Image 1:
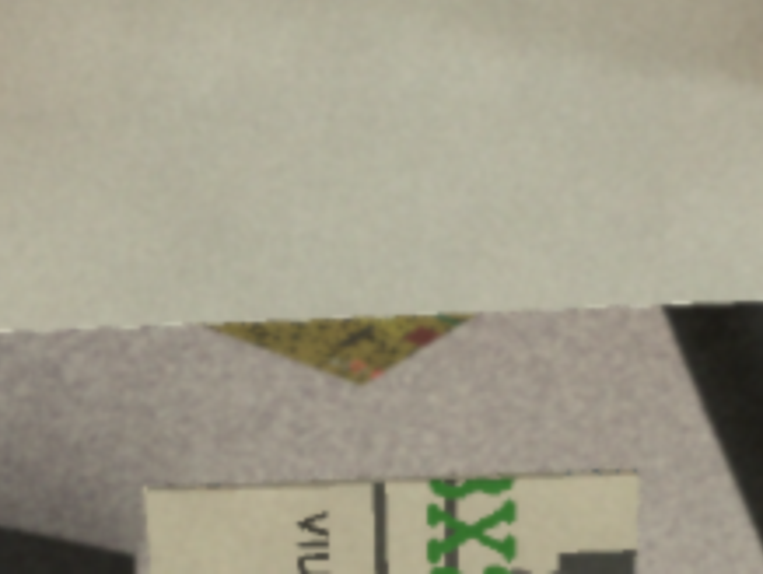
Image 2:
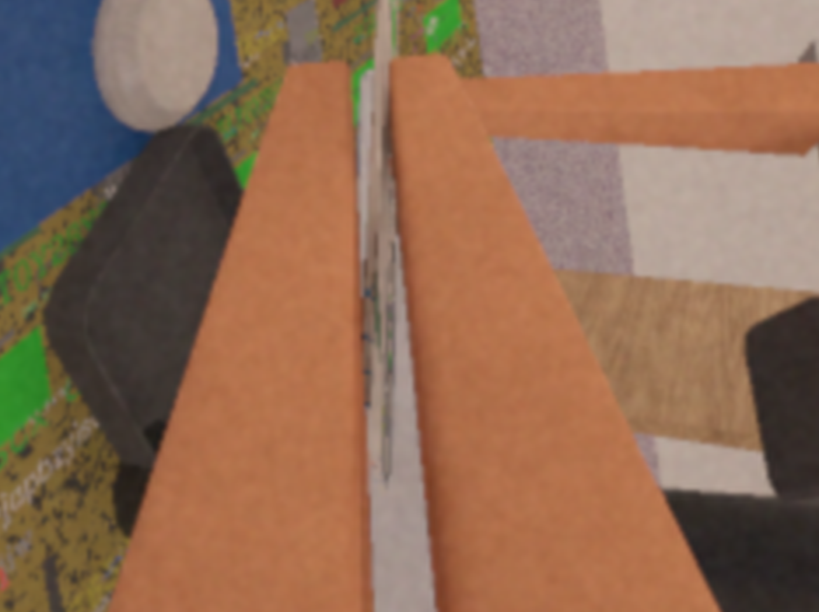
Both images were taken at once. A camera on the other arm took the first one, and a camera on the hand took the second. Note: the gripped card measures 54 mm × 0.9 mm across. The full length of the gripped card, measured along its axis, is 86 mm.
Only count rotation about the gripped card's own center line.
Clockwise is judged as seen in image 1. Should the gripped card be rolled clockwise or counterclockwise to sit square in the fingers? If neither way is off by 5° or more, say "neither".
clockwise
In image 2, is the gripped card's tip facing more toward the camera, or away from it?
away
